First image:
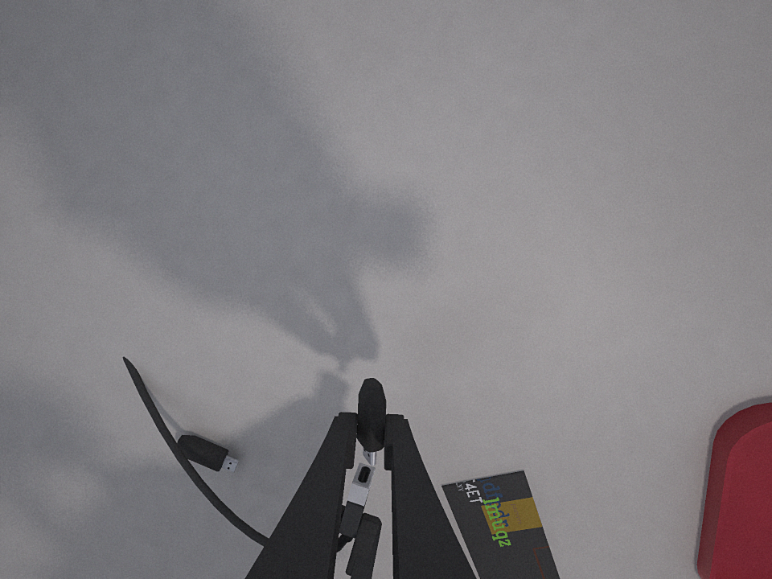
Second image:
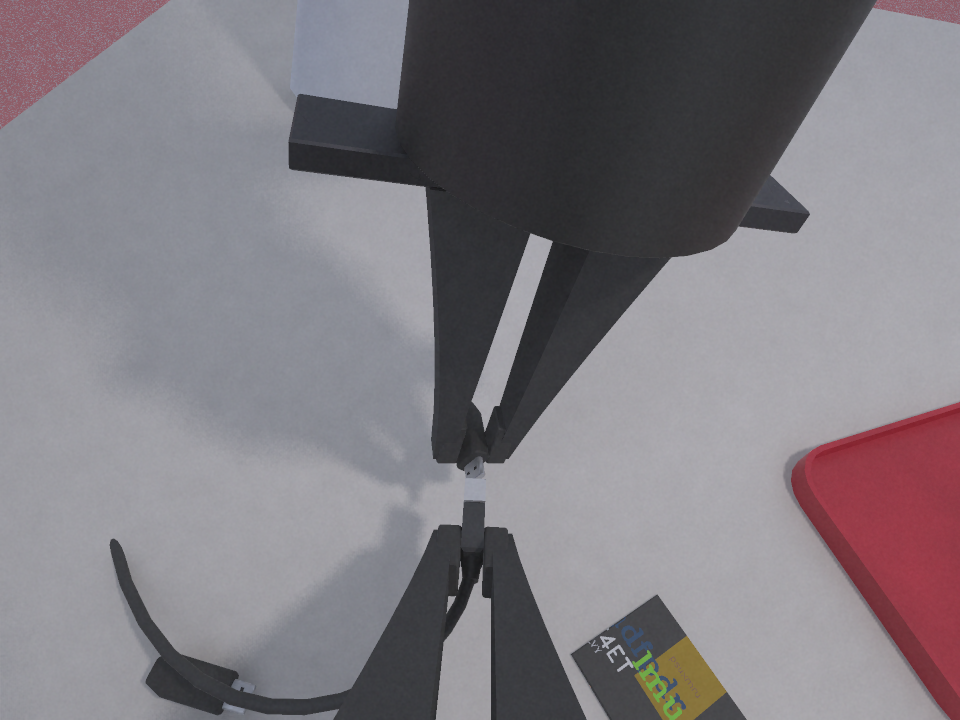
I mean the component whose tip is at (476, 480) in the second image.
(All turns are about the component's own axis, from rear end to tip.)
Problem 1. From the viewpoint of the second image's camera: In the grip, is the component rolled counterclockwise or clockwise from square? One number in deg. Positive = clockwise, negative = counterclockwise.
28
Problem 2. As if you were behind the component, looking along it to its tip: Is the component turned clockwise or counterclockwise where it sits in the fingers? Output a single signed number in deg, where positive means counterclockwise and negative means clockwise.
28
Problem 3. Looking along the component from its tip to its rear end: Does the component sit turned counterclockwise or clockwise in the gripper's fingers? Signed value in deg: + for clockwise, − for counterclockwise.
28
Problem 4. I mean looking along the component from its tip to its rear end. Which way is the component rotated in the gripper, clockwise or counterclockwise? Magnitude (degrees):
28° clockwise
